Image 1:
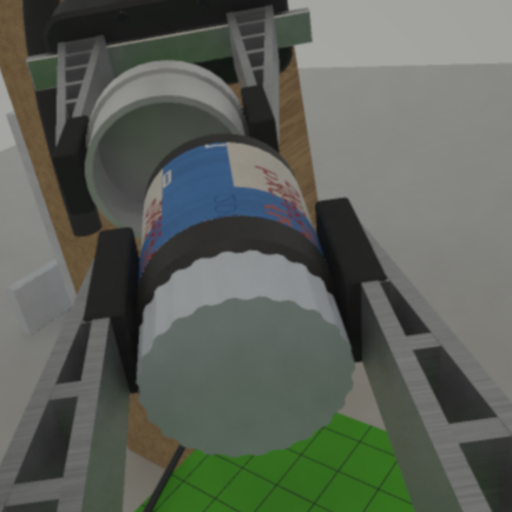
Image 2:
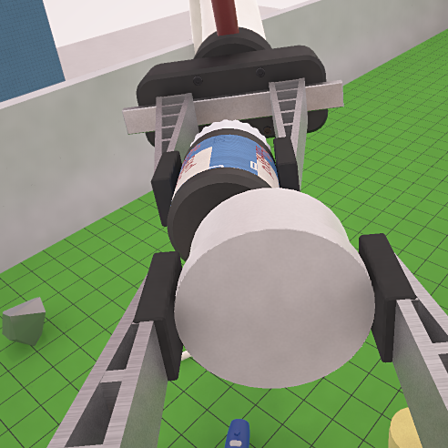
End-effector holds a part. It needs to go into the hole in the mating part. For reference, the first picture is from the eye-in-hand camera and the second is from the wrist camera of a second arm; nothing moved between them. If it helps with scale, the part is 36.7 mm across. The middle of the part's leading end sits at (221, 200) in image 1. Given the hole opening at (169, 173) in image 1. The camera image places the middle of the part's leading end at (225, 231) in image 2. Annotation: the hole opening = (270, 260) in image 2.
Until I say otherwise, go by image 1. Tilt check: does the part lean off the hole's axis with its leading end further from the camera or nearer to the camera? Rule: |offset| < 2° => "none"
none
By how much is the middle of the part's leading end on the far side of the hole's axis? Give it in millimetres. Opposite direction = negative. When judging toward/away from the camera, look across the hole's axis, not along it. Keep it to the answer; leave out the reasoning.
-1.5
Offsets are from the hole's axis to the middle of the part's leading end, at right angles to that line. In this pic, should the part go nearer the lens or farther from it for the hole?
Farther
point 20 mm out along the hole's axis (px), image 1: (168, 212)
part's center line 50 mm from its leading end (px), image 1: (241, 343)
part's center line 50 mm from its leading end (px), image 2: (229, 169)
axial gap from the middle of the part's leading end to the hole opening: 18.8 mm
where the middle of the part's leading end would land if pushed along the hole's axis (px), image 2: (223, 264)
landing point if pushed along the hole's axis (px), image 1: (217, 165)
